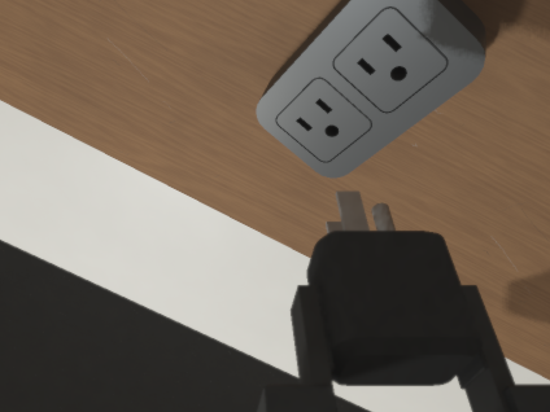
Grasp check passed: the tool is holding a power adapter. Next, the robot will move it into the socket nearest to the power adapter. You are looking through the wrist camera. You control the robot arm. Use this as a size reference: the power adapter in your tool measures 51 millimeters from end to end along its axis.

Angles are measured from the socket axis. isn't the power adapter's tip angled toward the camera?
yes
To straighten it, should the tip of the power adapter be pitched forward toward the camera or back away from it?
The tip should be pitched back away from the camera.
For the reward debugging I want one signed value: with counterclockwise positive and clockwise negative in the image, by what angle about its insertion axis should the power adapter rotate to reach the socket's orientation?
-31°
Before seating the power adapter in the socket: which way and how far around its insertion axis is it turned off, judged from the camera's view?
counterclockwise 31°
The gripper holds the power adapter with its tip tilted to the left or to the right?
The tip is tilted to the left.
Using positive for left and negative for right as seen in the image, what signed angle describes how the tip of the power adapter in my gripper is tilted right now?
20°
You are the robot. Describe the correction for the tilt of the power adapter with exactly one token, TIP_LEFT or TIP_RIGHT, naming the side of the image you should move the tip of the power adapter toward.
TIP_RIGHT
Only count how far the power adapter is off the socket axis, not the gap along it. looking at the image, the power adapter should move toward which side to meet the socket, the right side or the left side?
the left side
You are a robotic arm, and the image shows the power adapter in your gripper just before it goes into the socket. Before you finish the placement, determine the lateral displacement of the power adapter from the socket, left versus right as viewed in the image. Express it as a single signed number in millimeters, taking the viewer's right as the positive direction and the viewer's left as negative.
+2.4 mm
